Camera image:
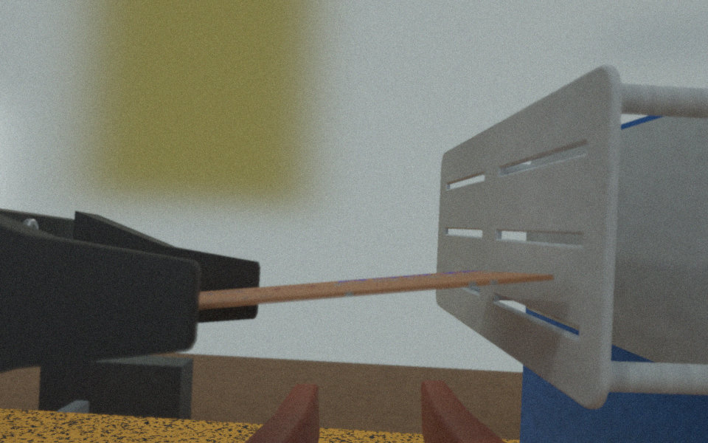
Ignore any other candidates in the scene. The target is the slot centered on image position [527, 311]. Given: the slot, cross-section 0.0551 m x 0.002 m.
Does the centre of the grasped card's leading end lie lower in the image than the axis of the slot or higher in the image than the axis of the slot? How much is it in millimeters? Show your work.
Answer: Tip at (504, 274), slot at (527, 311)
Gap along the axis ≈ 5.2 mm
Pushed straight in, it lands at (528, 275)
Its miss has a component of 36.9 px up in the image
Scale that way ≈ 4.65 px/mm
Offset = 36.9 / 4.65 = 7.9 mm
So: 7.9 mm higher

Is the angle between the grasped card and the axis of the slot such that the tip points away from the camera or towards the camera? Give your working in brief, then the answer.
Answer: If it were straight, the grasped card would be seen about 74° from end-on
It's seen about 72° from end-on
Its tail end leans 74 - 72 = 2° towards the camera, so its tip points away from the camera
So: away

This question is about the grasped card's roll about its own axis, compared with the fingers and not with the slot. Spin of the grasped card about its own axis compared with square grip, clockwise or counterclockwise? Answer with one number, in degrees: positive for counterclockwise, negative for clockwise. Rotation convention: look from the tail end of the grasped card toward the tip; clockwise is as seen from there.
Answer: -1

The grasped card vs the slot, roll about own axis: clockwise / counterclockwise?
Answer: counterclockwise
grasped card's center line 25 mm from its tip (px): (390, 283)
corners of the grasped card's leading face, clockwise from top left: (472, 270), (551, 274), (551, 279), (472, 273)
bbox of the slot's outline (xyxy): [493, 293, 577, 338]
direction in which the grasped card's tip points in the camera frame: [0.99, -0.07, 0.09]
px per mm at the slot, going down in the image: 4.7
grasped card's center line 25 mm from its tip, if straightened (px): (389, 269)
